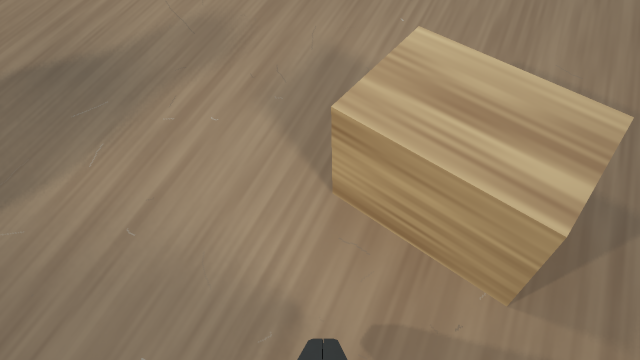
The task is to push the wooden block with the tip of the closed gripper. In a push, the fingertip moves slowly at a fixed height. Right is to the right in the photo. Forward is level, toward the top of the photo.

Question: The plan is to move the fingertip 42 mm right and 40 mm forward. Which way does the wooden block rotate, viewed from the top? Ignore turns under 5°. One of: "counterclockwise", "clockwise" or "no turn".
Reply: counterclockwise

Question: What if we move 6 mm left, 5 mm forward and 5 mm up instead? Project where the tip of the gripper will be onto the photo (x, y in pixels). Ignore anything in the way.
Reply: (301, 320)

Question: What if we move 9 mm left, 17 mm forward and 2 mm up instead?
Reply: (289, 280)
